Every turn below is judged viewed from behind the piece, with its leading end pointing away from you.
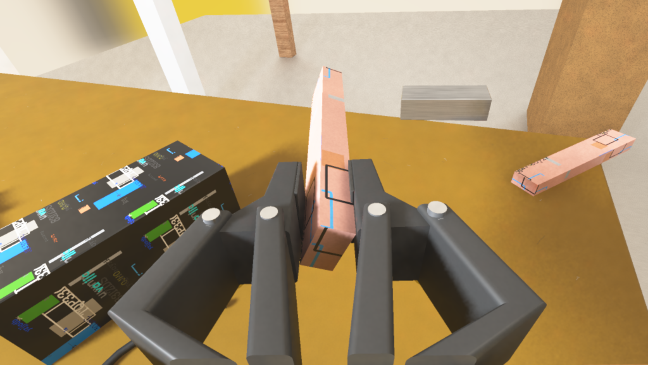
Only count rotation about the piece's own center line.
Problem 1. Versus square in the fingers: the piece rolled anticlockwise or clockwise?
clockwise
